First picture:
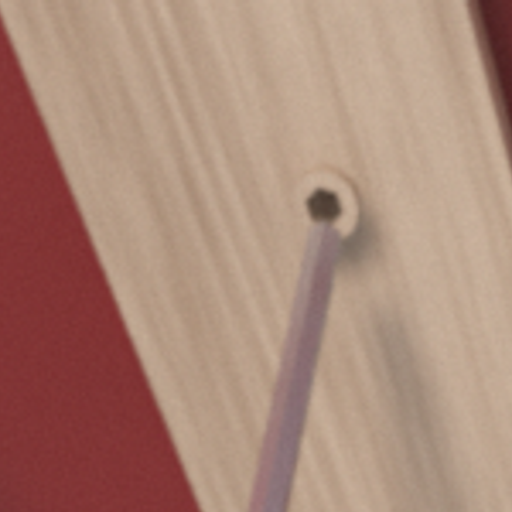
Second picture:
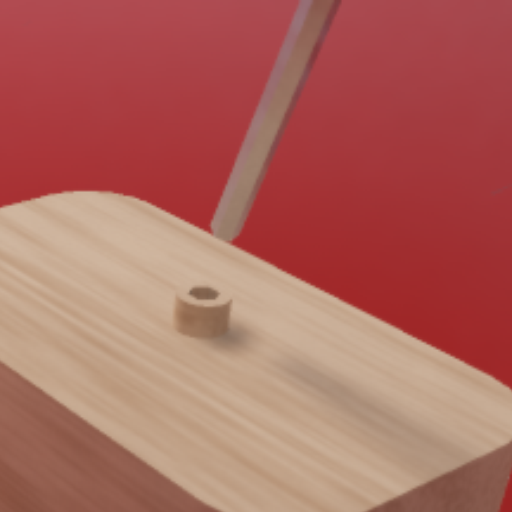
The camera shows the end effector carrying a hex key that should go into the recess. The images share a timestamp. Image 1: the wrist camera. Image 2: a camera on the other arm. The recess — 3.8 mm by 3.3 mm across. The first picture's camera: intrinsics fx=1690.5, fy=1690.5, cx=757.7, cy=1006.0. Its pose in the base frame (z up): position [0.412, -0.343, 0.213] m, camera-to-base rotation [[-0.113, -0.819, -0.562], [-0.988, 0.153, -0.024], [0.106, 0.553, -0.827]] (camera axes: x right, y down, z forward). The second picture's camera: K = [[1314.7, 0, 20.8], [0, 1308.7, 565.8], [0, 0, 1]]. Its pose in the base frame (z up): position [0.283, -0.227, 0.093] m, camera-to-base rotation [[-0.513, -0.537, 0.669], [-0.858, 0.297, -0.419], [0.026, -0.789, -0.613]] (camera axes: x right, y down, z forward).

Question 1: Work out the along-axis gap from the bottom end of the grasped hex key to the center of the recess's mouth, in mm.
8

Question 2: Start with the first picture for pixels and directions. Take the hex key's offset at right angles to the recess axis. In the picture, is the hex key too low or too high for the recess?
It's too low in the picture.

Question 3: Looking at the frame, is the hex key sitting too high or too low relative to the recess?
Too low

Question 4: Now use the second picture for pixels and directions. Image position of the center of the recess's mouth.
(204,293)

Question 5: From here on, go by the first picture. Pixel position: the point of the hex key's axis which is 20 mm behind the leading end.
(294,386)

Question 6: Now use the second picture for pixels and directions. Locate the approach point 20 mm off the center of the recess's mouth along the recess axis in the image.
(225,117)

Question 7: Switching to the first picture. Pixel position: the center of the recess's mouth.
(324,207)

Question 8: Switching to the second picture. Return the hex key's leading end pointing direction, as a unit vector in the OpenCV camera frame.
[-0.12, 0.38, 0.92]

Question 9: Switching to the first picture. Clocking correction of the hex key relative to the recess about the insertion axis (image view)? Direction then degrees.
CCW 19 deg

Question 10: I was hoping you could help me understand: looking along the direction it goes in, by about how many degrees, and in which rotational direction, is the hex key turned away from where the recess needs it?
19° clockwise

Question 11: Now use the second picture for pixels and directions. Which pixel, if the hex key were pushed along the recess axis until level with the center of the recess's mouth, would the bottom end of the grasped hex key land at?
(215,297)

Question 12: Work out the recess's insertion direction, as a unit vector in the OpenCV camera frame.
[-0.03, 0.79, 0.61]

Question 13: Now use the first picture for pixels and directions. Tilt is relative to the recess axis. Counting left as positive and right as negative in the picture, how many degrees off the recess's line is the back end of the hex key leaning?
7°

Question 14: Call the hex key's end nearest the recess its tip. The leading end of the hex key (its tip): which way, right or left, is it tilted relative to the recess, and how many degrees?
Right, 7°

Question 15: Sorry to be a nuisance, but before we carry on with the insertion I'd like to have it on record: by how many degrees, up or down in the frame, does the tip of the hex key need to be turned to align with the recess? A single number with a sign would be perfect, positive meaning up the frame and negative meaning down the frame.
-29°

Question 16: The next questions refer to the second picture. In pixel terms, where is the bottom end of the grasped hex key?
(224,230)

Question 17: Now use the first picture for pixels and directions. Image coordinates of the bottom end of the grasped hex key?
(325,235)

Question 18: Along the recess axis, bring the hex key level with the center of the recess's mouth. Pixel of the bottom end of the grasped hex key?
(334,221)

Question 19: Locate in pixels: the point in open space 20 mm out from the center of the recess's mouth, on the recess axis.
(300,243)

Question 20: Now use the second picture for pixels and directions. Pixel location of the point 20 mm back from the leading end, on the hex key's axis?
(278,101)

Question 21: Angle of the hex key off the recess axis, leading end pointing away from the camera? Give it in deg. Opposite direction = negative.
28
